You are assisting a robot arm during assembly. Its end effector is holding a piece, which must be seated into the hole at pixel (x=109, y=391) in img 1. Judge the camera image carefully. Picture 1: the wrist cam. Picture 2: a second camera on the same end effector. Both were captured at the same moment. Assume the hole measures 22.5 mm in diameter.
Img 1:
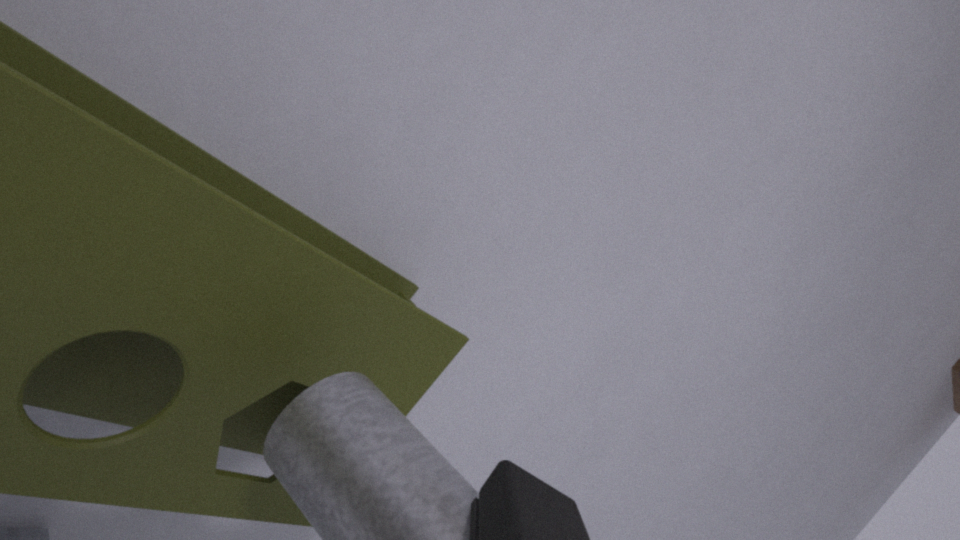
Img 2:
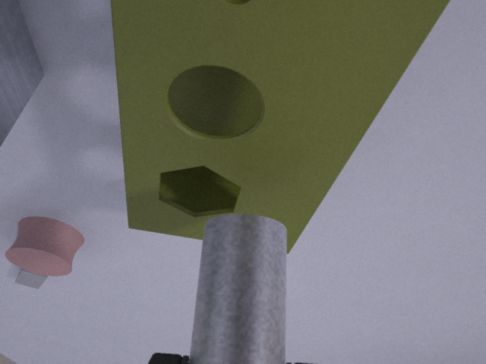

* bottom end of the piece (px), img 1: (321, 422)
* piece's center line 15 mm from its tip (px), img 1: (371, 481)
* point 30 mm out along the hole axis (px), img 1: (149, 537)
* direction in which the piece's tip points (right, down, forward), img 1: [-0.68, -0.52, 0.51]
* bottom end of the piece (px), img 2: (245, 229)
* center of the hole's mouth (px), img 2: (214, 107)
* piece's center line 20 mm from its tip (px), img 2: (240, 306)
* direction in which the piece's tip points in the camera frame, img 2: [0.06, -0.89, 0.45]
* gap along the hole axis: 15.2 mm
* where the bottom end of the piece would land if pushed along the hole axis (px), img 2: (249, 184)
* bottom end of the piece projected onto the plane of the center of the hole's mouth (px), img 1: (290, 370)

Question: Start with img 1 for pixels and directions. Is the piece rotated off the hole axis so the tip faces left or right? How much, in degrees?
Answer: 8 degrees left

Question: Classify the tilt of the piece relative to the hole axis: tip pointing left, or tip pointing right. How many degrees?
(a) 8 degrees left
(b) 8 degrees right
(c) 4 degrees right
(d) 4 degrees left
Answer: a

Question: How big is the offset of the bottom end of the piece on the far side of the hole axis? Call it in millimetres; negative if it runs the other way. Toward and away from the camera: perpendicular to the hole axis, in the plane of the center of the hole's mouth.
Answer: 12.8

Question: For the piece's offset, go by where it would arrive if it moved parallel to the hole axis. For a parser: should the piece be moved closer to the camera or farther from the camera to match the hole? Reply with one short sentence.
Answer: It should be moved closer to the camera.

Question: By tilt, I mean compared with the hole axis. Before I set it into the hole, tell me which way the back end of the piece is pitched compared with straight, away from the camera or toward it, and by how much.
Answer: Away from the camera by 6°

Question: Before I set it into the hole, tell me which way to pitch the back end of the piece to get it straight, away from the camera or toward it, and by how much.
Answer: Toward the camera by 6°

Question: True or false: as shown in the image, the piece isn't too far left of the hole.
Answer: True

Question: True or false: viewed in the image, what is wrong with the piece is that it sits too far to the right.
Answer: True
